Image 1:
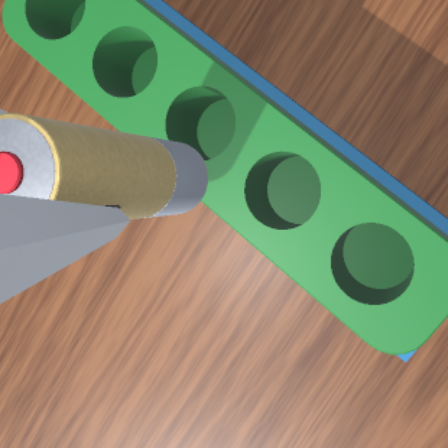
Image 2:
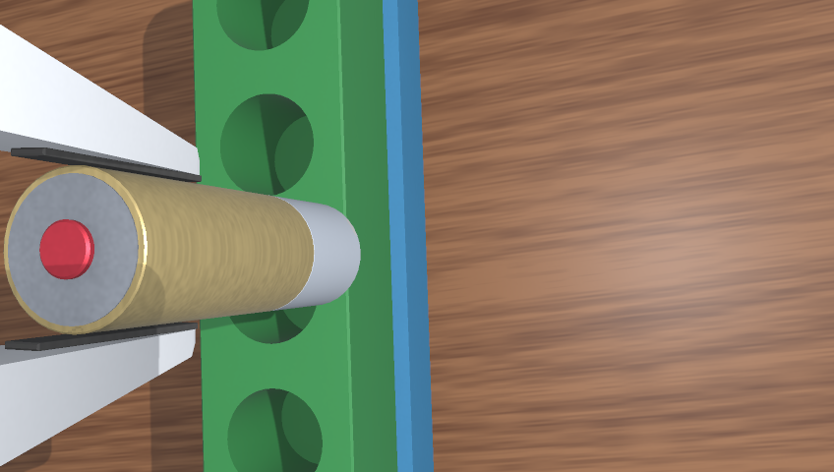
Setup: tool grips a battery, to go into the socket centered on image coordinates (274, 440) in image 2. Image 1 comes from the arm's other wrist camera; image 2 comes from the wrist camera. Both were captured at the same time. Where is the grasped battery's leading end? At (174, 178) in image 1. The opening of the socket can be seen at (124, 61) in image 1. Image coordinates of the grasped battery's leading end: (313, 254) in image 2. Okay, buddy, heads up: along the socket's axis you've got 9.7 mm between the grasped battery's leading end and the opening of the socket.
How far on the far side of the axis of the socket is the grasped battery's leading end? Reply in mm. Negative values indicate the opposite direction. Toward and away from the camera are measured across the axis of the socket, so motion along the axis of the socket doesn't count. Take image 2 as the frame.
-20.3
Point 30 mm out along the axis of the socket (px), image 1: (63, 36)
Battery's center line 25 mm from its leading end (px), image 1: (129, 176)
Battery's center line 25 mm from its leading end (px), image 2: (247, 253)
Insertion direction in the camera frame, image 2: [0.29, 0.03, 0.96]
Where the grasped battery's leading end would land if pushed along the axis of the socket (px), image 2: (333, 254)
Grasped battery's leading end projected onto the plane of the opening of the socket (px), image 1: (188, 178)
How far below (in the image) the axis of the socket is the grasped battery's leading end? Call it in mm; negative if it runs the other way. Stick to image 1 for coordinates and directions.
26.6
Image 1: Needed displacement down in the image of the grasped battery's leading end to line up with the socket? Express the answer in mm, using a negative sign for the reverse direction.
-26.6
